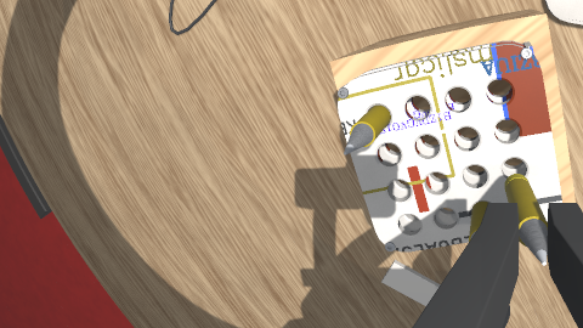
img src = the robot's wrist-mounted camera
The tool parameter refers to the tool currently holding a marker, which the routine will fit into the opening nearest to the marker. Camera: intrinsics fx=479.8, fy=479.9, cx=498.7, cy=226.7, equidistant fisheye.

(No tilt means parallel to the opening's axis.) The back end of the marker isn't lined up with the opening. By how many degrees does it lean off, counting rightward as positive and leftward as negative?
+4°
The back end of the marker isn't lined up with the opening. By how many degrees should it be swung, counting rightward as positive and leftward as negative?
-4°
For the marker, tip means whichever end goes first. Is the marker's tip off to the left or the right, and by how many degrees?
The left, 4°
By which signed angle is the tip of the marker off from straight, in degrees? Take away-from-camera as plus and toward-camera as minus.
+7°
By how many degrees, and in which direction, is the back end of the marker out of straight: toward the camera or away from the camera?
7°, toward the camera
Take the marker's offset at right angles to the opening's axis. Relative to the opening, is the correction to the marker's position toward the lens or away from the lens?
Toward the lens
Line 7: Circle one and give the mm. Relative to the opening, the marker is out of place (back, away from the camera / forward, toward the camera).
Back, away from the camera, 1.0 mm
